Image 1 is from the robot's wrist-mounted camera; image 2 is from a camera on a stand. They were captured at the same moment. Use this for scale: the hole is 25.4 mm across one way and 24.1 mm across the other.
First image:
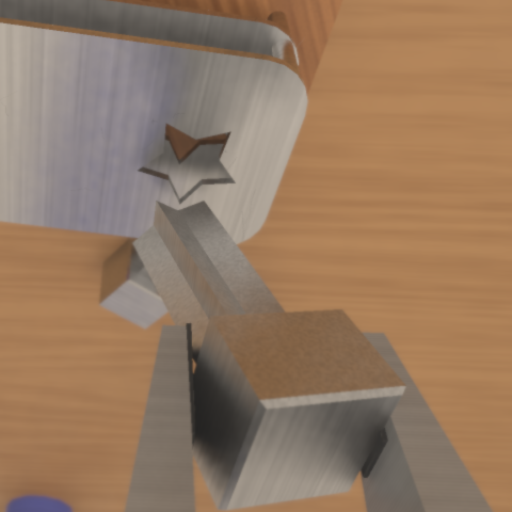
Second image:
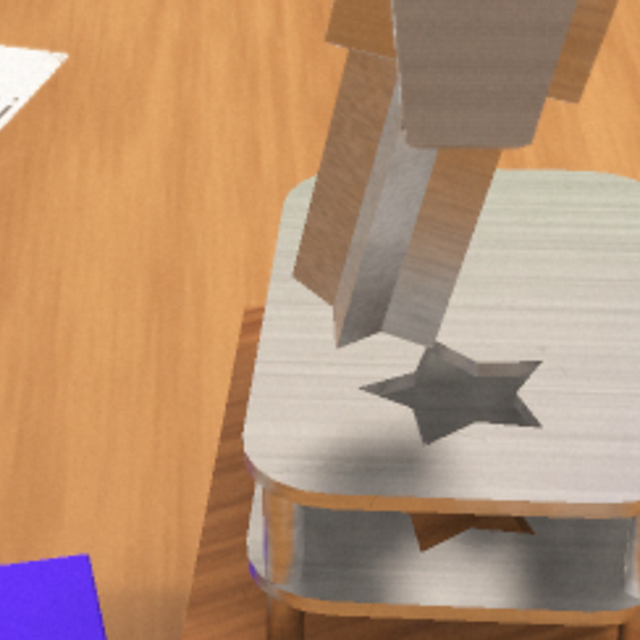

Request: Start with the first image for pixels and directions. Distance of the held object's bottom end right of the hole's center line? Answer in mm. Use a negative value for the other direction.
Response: -4.7

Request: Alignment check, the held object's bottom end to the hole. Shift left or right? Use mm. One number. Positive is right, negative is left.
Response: +4.7

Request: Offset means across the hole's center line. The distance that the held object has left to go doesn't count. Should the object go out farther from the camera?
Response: No

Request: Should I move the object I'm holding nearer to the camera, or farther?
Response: I should move it nearer.

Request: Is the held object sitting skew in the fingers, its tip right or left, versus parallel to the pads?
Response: left

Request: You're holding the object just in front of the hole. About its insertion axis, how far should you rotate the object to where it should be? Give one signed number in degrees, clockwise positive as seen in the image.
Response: -3°

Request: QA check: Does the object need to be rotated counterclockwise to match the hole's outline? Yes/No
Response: Yes

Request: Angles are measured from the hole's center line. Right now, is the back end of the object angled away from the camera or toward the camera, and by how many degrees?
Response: Toward the camera, 9 degrees

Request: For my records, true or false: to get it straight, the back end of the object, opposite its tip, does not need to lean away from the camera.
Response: False

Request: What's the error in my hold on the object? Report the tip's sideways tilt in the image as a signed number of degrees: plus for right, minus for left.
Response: -19°
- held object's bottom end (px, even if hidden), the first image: [171, 228]
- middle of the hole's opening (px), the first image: [189, 163]
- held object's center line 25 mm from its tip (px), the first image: [208, 287]
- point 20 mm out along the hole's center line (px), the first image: [191, 218]
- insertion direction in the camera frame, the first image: [0.05, -0.76, 0.65]
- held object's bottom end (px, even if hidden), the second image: [371, 302]
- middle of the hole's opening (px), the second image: [459, 391]
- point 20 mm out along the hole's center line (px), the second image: [465, 254]
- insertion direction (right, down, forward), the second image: [0.03, 0.77, 0.64]
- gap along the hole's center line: 11.4 mm
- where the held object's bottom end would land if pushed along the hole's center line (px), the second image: [370, 378]
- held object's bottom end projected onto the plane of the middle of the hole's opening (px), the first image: [171, 198]
